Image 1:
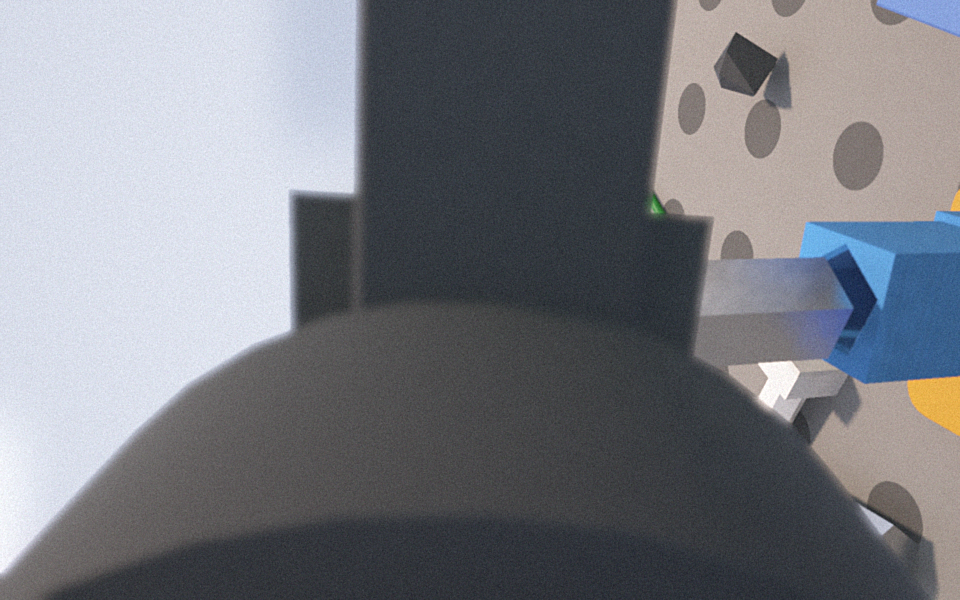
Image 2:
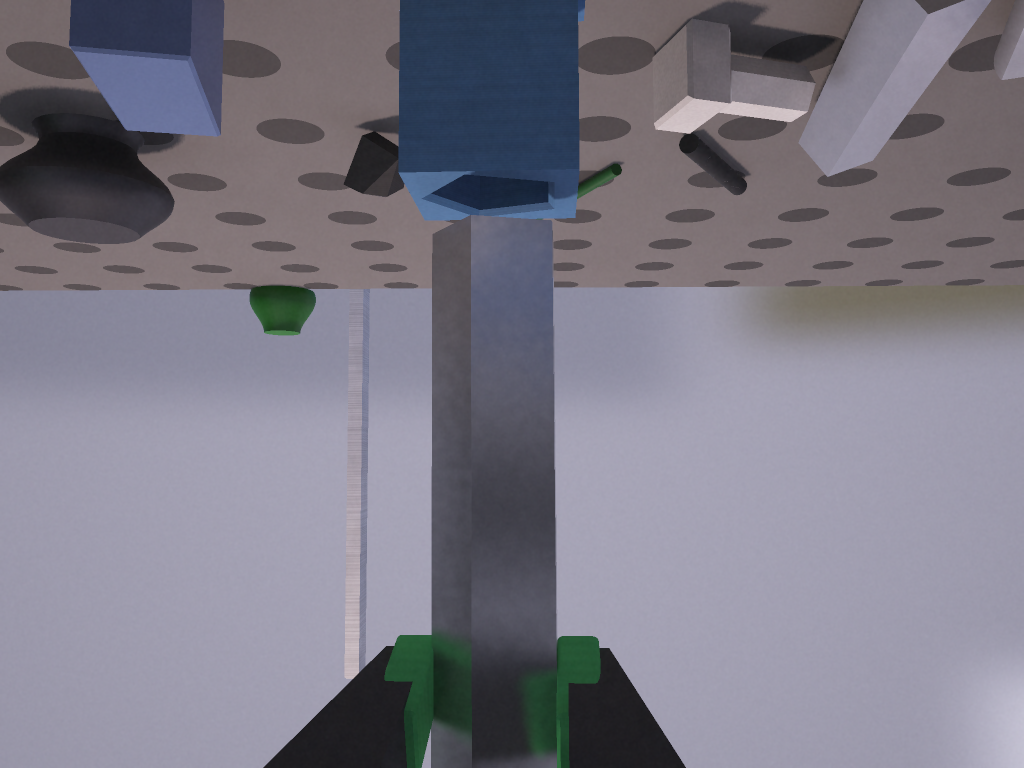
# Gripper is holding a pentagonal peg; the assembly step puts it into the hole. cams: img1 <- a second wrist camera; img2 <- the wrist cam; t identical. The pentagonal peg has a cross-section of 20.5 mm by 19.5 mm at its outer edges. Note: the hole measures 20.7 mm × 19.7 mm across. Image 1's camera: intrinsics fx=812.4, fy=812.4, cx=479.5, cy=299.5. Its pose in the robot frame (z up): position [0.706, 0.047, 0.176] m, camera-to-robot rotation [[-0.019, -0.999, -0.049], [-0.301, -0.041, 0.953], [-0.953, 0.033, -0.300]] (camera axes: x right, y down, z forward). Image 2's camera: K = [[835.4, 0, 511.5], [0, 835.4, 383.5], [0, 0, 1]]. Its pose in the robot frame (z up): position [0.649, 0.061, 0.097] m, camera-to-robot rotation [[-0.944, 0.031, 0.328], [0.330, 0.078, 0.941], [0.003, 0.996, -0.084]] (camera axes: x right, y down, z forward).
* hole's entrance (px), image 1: (834, 299)
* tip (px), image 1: (814, 307)
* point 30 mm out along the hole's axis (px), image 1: (709, 304)
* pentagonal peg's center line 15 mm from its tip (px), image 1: (752, 310)
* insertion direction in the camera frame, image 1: [0.95, -0.03, 0.30]
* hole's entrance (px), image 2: (494, 197)
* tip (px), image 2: (498, 232)
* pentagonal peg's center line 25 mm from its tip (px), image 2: (499, 387)
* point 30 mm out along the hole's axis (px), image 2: (494, 379)
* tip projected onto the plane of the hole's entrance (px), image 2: (498, 192)
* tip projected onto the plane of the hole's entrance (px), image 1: (841, 306)
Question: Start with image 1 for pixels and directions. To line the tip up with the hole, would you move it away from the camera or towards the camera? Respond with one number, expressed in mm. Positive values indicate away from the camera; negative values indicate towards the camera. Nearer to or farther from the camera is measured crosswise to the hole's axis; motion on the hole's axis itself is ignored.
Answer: 1.9
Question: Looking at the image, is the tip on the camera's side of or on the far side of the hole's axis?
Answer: camera's side
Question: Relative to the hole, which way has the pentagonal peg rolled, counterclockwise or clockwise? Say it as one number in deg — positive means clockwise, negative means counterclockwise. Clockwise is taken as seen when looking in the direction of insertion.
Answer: -0.8
